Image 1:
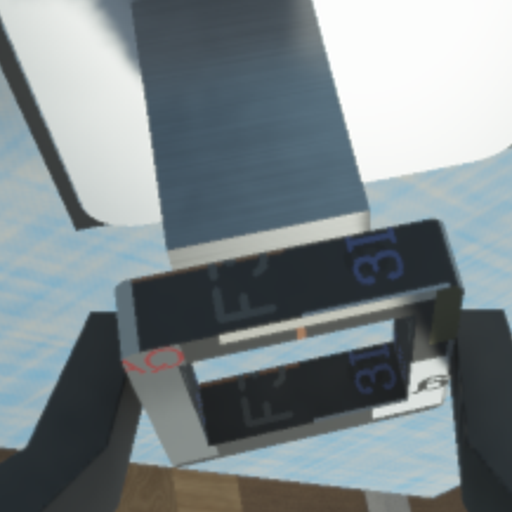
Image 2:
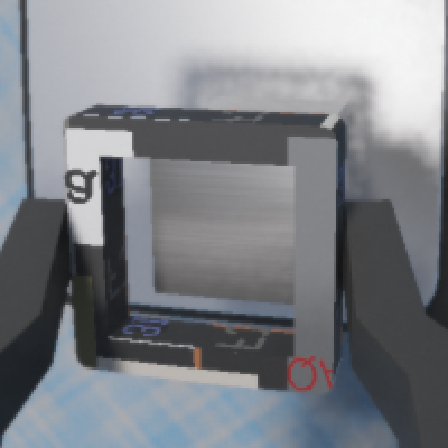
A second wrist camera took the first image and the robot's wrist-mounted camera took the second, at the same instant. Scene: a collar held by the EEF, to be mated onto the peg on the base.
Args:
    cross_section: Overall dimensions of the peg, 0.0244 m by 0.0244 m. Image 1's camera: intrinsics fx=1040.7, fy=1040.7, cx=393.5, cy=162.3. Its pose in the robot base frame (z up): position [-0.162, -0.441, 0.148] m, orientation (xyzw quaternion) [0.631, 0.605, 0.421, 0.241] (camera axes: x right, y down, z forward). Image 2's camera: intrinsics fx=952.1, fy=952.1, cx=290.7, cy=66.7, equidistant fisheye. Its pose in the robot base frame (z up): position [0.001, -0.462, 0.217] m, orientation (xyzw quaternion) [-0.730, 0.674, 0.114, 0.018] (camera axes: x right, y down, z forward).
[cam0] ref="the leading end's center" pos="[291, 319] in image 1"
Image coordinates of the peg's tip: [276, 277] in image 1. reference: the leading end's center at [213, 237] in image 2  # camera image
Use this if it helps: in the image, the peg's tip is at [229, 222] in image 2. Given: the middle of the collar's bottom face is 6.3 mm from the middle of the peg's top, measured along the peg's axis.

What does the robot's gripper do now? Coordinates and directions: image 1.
It's lined up and straight, so guide it straight on.
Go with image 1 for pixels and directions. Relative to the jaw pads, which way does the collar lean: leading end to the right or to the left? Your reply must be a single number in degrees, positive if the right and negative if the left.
-13
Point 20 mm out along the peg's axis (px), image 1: [307, 425]
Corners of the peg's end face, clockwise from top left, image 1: [166, 251], [370, 210], [369, 299], [194, 336]
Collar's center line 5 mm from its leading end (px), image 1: [299, 356]
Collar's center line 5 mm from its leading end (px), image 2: [204, 248]
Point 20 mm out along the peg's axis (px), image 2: [190, 266]
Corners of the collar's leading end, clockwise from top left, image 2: [87, 103], [346, 114], [341, 367], [99, 343]
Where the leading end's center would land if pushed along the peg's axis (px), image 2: [225, 225]
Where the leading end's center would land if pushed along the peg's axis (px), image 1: [282, 275]
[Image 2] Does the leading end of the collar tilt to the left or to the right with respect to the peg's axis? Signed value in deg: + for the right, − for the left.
0
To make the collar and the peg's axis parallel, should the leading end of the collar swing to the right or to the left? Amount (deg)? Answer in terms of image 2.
0°
